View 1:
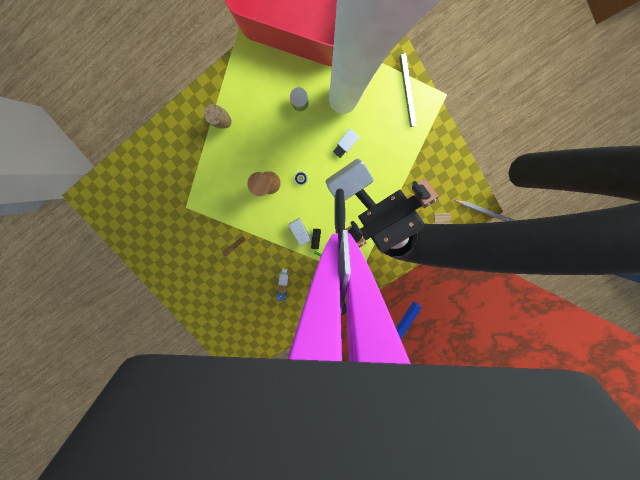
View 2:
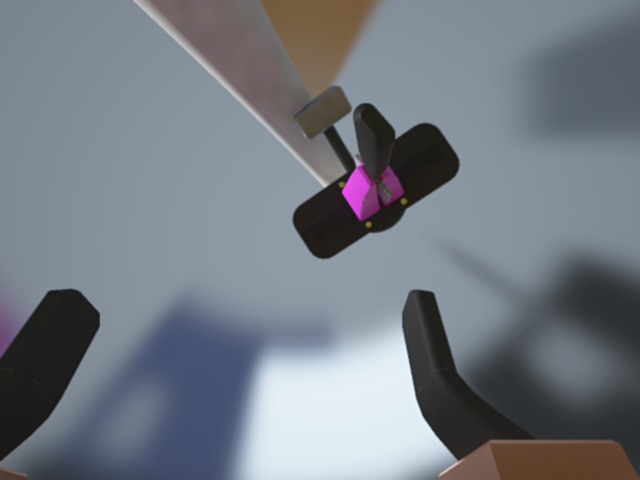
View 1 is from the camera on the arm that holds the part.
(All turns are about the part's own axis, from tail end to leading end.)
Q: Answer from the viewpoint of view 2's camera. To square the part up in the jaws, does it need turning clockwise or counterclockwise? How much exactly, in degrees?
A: Clockwise, 7°

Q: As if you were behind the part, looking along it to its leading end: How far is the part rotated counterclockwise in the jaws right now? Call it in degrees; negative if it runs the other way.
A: -7

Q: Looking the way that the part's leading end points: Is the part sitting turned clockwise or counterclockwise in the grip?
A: Clockwise
